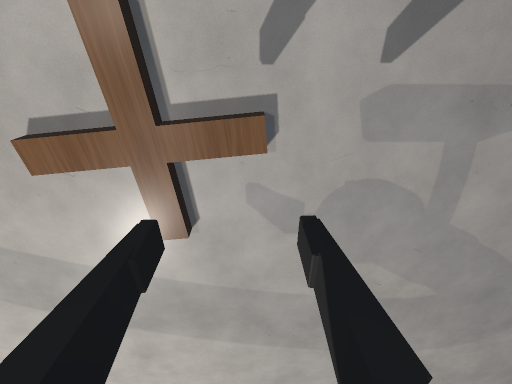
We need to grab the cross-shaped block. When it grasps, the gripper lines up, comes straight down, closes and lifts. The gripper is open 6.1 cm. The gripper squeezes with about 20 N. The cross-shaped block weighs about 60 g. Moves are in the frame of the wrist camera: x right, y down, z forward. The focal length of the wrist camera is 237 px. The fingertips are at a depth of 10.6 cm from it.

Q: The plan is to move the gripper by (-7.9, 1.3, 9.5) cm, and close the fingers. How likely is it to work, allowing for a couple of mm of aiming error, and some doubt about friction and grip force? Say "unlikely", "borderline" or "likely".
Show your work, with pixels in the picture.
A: Open fingertips: (112, 229) and (185, 227)
Their height above the table: 0.5 cm
Way in: a finger hits the cross-shaped block at (185, 225).
Answer: unlikely

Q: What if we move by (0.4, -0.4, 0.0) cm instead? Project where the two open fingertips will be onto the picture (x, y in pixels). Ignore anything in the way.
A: (169, 226) and (306, 223)

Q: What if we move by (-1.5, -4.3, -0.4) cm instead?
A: (124, 136) and (266, 133)

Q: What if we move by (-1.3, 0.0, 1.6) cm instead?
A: (148, 229) and (267, 225)

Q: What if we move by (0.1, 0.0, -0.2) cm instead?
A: (163, 235) and (301, 231)
